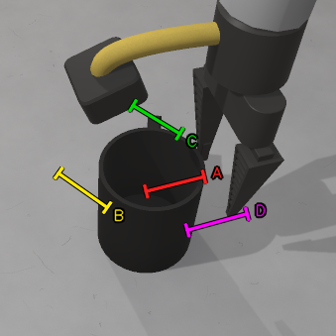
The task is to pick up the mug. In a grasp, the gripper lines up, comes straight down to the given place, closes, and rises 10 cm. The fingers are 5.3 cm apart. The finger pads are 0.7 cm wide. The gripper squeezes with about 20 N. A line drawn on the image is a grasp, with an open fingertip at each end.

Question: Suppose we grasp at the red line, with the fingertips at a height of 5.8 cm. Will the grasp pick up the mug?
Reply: Yes
